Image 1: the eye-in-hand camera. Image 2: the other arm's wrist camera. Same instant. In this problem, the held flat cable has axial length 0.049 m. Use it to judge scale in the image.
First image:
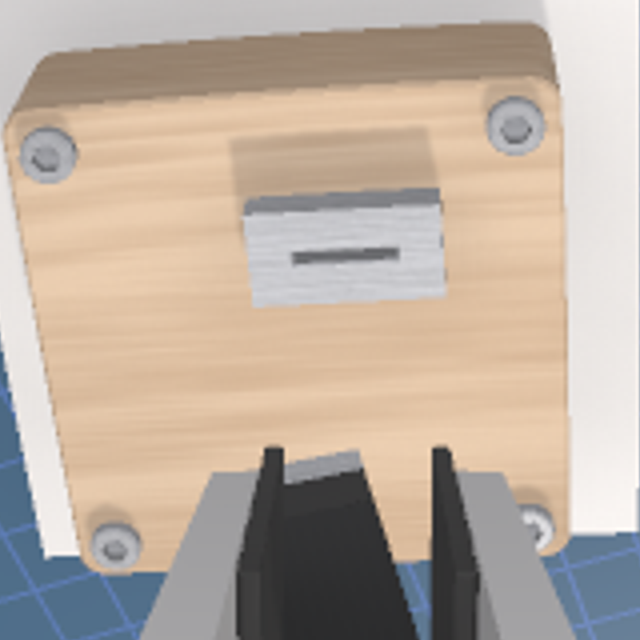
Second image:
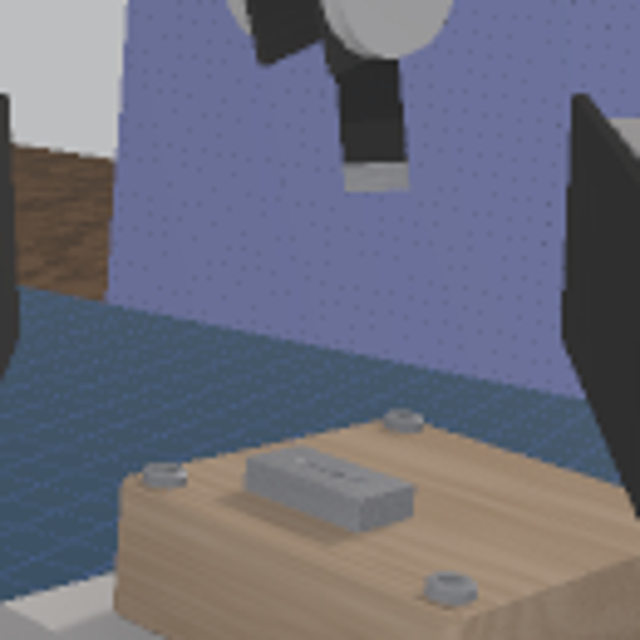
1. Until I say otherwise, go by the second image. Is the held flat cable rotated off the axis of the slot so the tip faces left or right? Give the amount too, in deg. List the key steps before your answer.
Tip at [377, 191]
10 mm back along its center line: [371, 121]
If it were straight, that would be at [383, 121]
The difference has a component of 12.5 px left
At about 7.05 px/mm, that's 12.5 / 7.05 = 1.8 mm
Its rear end leans asin(1.8 / 10) = 10° that way, so its tip points right
So: Right, 10°
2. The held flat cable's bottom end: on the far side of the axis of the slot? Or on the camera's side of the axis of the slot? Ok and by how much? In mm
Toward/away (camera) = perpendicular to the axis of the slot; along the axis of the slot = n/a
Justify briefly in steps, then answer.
The second image: tip at [377, 191], slot at [329, 470]
The first image: tip at [301, 462], slot at [345, 256]
Let g be the gap along the axis, d the offset away from the second image's camera, and s the offset to the right in the second image
s ≈ 3.0 mm
In the second image it looks 40.1 mm out along the axis: 0.96 g + 0.29 d = 40.1
In the first image it looks -2.4 mm across the axis (right is positive): 0.76 d - 0.65 s = -2.4
Solving: g = 41.9 mm, d = -0.6 mm
So: Camera's side, 0.6 mm
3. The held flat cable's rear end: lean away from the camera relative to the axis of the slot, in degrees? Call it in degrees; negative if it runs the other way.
5
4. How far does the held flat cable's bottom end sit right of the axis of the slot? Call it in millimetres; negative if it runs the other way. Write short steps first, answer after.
Tip at [377, 191], slot at [329, 470]
Gap along the axis ≈ 42.1 mm
Pushed straight in, it lands at [350, 474]
Its miss has a component of 20.7 px right
Scale that way ≈ 6.81 px/mm
Offset = 20.7 / 6.81 = 3.0 mm
So: 3.0
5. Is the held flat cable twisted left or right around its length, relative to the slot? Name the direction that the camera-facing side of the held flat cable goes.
Right
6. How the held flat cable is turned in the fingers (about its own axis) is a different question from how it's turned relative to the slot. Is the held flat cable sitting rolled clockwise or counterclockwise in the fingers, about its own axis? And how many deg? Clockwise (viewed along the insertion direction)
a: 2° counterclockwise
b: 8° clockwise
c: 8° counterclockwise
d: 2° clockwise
c
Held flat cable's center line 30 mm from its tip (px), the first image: [347, 633]
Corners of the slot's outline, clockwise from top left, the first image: [292, 254], [396, 248], [397, 259], [293, 264]
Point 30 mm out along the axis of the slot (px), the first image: [333, 385]
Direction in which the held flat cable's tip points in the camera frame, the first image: [-0.15, -0.54, 0.83]
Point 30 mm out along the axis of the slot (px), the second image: [348, 271]
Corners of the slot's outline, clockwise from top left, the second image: [296, 460], [303, 459], [364, 481], [357, 482]
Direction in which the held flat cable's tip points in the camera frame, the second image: [0.09, 0.99, 0.08]
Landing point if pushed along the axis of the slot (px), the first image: [323, 269]
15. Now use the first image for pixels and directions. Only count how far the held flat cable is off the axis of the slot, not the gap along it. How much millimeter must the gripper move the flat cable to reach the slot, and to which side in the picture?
2.4 mm to the right
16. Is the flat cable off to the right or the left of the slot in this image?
The left
